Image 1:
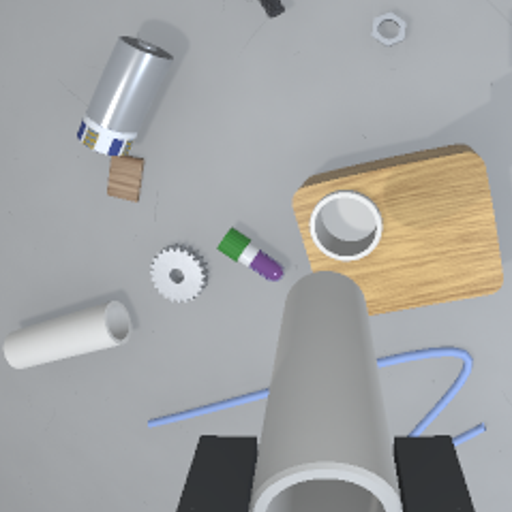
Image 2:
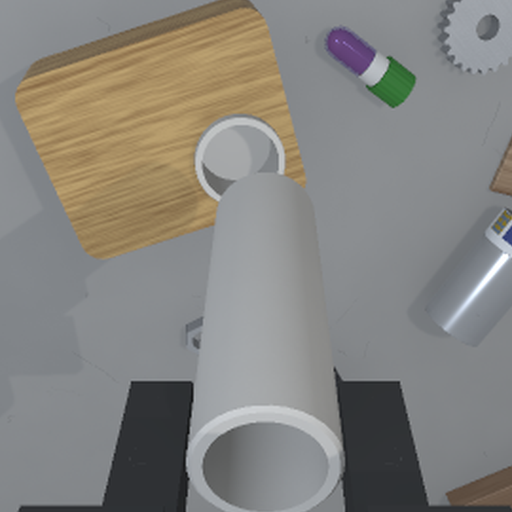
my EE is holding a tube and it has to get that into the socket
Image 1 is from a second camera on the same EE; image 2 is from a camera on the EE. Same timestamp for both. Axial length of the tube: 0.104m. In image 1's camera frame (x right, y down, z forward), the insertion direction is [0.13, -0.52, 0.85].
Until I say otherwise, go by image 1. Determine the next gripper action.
Swing the tube's back end 6° to the left and 5° further from the camera, pivoting on its leading end. Shift the tube 0.0028 m to the left and 0.0080 m nearer to the camera. Then push it straight in.
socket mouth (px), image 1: (345, 227)
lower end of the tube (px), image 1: (325, 309)
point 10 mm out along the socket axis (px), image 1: (343, 233)
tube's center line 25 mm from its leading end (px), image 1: (325, 339)
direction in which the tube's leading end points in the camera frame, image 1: [0.00, -0.47, 0.88]
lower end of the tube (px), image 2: (265, 219)
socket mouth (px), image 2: (240, 164)
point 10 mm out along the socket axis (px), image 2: (243, 172)
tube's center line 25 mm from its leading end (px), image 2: (265, 260)
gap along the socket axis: 0.0754 m
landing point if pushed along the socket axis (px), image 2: (239, 142)
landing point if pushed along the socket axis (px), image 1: (346, 243)
